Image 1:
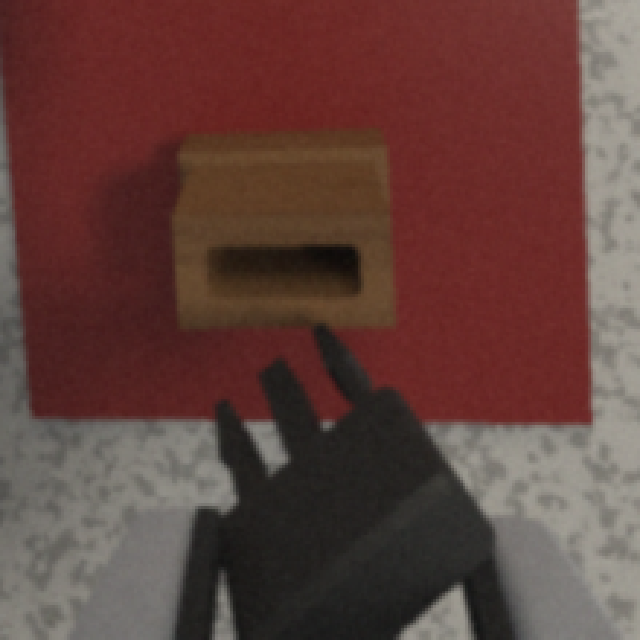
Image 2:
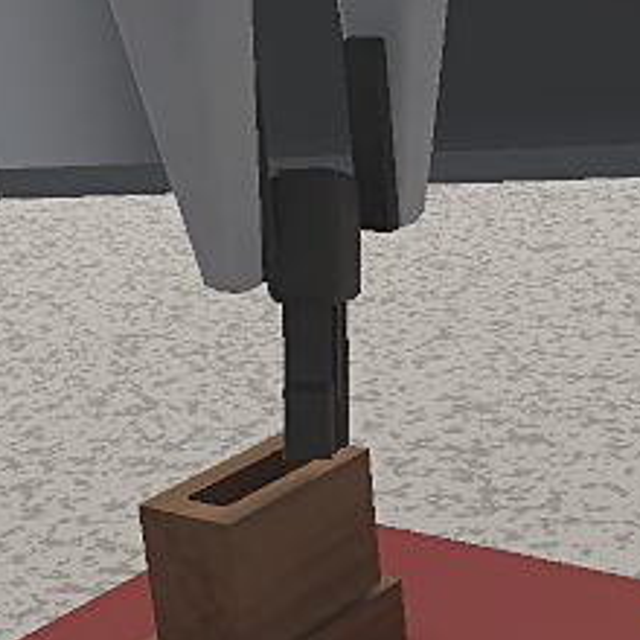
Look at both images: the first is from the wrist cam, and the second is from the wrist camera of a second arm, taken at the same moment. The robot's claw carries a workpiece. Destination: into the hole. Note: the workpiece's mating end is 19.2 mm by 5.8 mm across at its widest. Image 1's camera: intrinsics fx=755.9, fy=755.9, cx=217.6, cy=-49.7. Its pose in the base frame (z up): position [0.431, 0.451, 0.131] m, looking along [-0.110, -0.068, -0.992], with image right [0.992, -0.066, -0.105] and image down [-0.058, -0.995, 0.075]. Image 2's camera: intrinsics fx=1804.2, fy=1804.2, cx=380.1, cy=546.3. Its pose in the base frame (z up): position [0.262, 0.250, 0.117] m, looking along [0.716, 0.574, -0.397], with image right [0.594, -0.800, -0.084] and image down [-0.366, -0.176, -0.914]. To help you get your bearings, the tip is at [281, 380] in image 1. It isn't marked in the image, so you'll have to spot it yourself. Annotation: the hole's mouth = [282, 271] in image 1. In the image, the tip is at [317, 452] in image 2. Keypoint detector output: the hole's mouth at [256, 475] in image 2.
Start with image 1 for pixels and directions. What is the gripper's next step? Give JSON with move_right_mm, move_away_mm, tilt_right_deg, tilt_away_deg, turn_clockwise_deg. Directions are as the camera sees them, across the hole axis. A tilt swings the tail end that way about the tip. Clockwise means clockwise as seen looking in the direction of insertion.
{"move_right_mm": -0.4, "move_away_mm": -11.6, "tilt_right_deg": -14, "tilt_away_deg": 7, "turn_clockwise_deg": 31}

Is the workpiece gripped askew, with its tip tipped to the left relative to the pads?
Yes

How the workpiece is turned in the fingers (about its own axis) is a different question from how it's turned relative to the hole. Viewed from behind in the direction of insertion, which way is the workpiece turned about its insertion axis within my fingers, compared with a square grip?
Anticlockwise

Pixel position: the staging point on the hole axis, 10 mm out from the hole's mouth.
[280, 313]

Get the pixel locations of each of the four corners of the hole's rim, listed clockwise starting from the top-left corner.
[203, 246], [359, 244], [362, 297], [207, 298]

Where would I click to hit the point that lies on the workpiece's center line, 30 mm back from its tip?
[356, 561]

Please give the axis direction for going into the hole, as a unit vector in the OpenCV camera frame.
[0.11, -0.07, 0.99]

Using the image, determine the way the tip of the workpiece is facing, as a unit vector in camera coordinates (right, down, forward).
[-0.14, 0.03, 0.99]

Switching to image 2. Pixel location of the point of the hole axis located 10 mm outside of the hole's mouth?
[247, 403]

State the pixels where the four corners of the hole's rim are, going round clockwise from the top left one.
[182, 498], [284, 446], [326, 453], [225, 507]

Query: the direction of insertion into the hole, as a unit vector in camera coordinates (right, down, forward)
[0.08, 0.91, 0.40]

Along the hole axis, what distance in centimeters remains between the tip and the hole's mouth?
0.53 cm

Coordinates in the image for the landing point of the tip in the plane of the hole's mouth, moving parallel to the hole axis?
[321, 491]

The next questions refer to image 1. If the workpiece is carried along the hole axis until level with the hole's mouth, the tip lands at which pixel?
[282, 355]
